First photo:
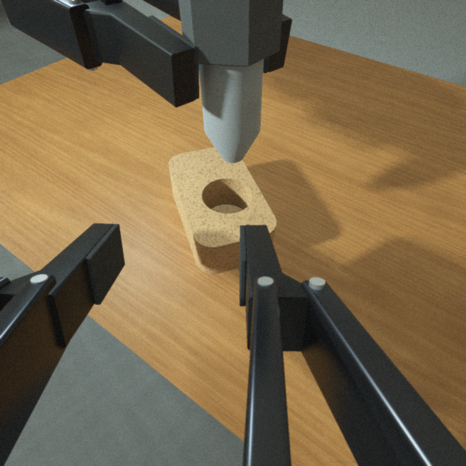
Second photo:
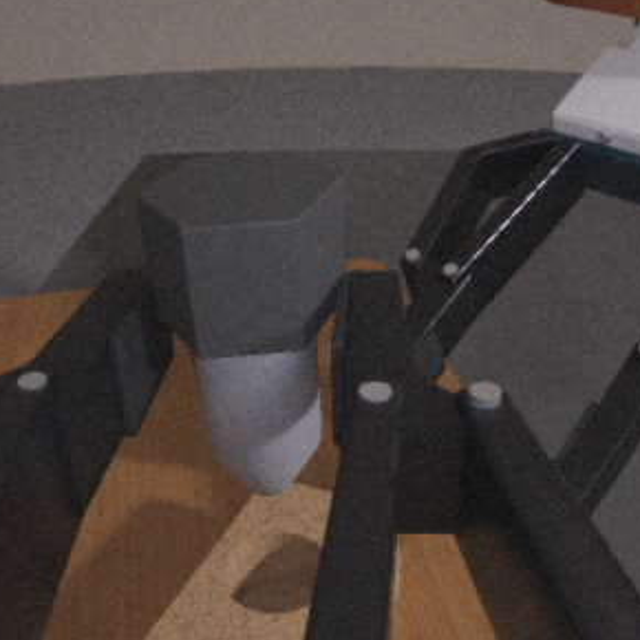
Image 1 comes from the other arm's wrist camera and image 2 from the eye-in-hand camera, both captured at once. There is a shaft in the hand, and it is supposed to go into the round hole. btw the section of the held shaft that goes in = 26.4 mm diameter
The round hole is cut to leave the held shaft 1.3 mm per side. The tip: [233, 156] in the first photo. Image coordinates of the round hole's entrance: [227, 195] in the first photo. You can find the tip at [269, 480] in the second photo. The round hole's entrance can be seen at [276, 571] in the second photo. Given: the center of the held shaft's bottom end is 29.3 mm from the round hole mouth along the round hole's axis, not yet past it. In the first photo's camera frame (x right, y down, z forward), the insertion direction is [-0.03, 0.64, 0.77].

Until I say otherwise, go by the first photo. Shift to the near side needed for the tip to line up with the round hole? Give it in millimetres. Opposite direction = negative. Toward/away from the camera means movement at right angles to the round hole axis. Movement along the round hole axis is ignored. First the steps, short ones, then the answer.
The first photo: tip at [233, 156], round hole at [227, 195]
The second photo: tip at [269, 480], round hole at [276, 571]
Let g be the gap along the axis, d the offset away from the first photo's camera, and s the offset to the right in the first photo
s ≈ 2.5 mm
In the first photo it looks 19.2 mm out along the axis: 0.72 g + 0.69 d - 0.01 s = 19.2
In the second photo it looks 22.1 mm out along the axis: 0.66 g - 0.47 d + 0.59 s = 22.1
Solving: g = 29.3 mm, d = -2.7 mm
Answer: -2.7

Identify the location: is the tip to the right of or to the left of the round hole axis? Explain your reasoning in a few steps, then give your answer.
Tip at [233, 156], round hole at [227, 195]
Gap along the axis ≈ 29.3 mm
Pushed straight in, it lands at [231, 198]
Its miss has a component of 4.4 px right
Scale that way ≈ 1.75 px/mm
Offset = 4.4 / 1.75 = 2.5 mm
Answer: Right

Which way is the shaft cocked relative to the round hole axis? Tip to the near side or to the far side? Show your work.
Tip at [233, 156]
50 mm back along its center line: [230, 49]
If it were straight, that would be at [236, 52]
The difference has a component of 3.3 px to the far side
At about 1.08 px/mm, that's 3.3 / 1.08 = 3.1 mm
Its tail end leans asin(3.1 / 50) = 4° that way, so its tip points to the near side
Answer: Near side

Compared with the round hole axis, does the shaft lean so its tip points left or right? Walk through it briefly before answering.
Tip at [233, 156]
50 mm back along its center line: [230, 49]
If it were straight, that would be at [236, 52]
The difference has a component of 6.3 px left
At about 2.55 px/mm, that's 6.3 / 2.55 = 2.5 mm
Its tail end leans asin(2.5 / 50) = 3° that way, so its tip points right
Answer: Right
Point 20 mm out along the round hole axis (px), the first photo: [227, 167]
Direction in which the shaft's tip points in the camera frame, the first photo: [0.02, 0.69, 0.73]
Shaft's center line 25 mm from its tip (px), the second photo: [260, 402]
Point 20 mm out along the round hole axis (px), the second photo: [270, 518]
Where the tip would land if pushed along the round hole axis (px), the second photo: [278, 560]
